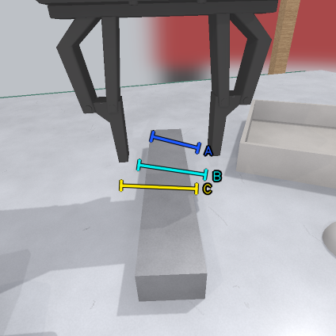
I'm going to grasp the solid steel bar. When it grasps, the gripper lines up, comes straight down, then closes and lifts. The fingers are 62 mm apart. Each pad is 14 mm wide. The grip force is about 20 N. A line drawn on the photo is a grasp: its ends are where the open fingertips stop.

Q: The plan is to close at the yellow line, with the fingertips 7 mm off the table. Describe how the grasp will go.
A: It's held firmly, and lifts cleanly.
